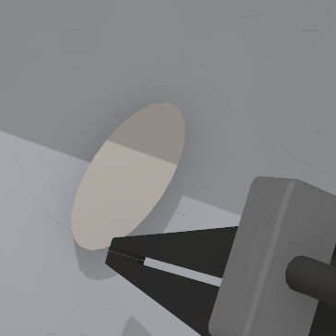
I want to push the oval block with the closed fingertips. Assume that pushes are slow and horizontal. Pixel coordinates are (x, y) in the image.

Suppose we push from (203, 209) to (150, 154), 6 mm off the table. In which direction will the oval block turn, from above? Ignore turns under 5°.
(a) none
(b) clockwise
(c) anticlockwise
c
